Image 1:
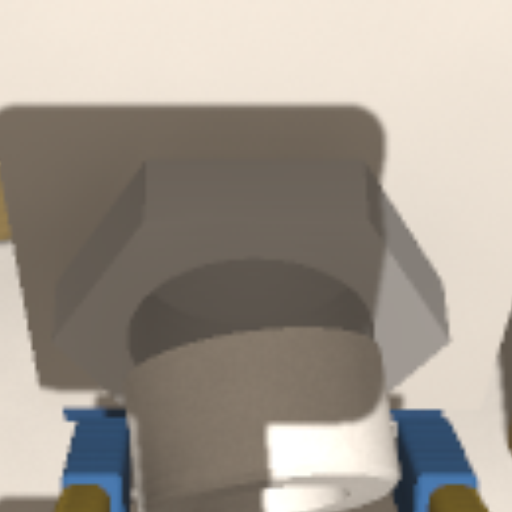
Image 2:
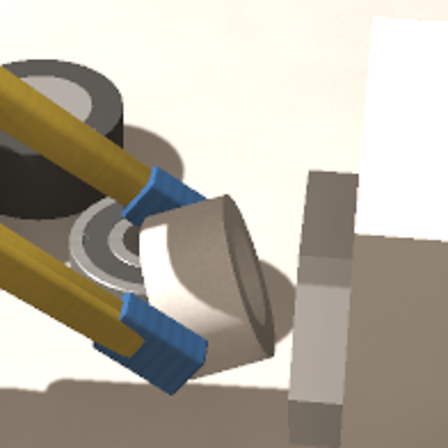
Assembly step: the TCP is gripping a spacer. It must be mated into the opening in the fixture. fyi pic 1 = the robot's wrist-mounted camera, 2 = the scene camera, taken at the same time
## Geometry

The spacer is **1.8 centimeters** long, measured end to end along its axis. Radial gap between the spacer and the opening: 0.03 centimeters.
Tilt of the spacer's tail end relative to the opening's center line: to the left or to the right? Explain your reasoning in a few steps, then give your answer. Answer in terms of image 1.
Leading end at (251, 371)
10 mm back along its center line: (261, 443)
If it were straight, that would be at (252, 433)
The difference has a component of 8.4 px to the right
At about 7.62 px/mm, that's 8.4 / 7.62 = 1.1 mm
Its tail end leans asin(1.1 / 10) = 6° that way, so its leading end points to the left
=> Right
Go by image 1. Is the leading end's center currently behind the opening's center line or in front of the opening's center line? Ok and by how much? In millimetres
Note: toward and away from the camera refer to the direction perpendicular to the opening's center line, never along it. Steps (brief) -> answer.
Image 1: leading end at (251, 371), opening at (250, 341)
Image 2: leading end at (249, 275), opening at (298, 307)
Let g be the gap along the axis, d the offset away from image 1's camera, and s the offset to the right in image 1
s ≈ 0.0 mm
In image 1 it looks 4.0 mm out along the axis: 0.79 g + 0.61 d = 4.0
In image 2 it looks -5.6 mm across the axis (down is positive): 0.8 d + 0.6 s = -5.6
Solving: g = 10.5 mm, d = -7.0 mm
=> 7.0 mm in front
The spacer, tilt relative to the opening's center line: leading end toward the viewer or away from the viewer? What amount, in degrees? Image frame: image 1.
20° toward
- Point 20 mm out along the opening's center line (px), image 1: (253, 459)
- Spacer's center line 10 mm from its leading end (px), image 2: (203, 288)
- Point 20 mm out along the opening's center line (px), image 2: (202, 298)
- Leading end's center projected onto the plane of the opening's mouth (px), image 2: (300, 279)
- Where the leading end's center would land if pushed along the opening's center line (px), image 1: (250, 310)
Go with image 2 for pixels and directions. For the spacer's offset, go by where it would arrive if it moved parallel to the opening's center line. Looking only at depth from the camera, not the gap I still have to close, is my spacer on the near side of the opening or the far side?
It's on the near side.
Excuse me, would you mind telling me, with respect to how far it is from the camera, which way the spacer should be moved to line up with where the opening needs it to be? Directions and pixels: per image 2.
Farther from the camera
